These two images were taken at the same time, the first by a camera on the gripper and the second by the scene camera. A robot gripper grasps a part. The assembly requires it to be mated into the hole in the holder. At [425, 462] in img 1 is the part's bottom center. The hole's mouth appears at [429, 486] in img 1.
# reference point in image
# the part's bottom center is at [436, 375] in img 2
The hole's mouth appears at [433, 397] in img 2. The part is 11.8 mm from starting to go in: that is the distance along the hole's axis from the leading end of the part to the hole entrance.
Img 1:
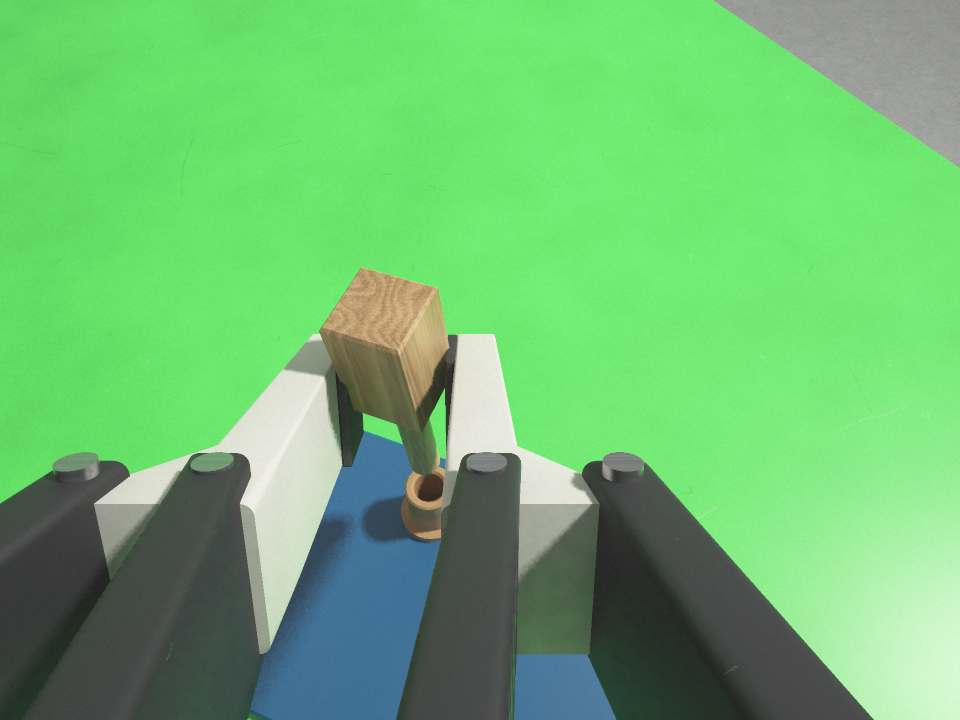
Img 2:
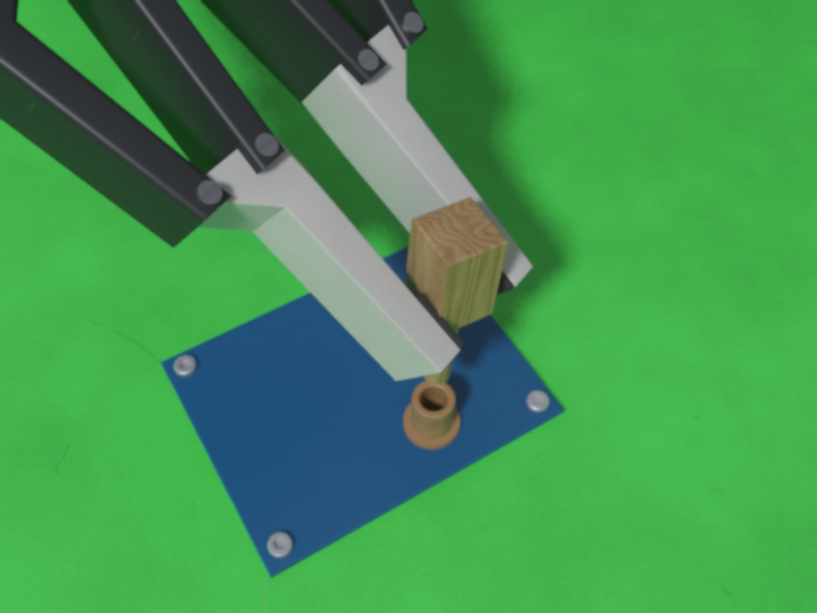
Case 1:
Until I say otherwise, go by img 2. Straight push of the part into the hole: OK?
Not yet. Tilt the part's tail end 2 degrees left and 4 degrees toward the camera, pivoting on its bottom. Then guide it straight in.
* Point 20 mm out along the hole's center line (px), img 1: [423, 444]
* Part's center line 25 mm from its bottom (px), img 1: [407, 402]
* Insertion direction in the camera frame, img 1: [0.00, 0.58, 0.82]
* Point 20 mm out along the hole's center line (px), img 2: [437, 358]
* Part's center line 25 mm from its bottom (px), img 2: [446, 313]
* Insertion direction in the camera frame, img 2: [-0.01, 0.56, 0.83]
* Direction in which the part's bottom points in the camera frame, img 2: [-0.05, 0.61, 0.79]
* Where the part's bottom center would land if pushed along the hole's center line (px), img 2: [434, 397]
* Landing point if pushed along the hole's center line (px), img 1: [428, 486]
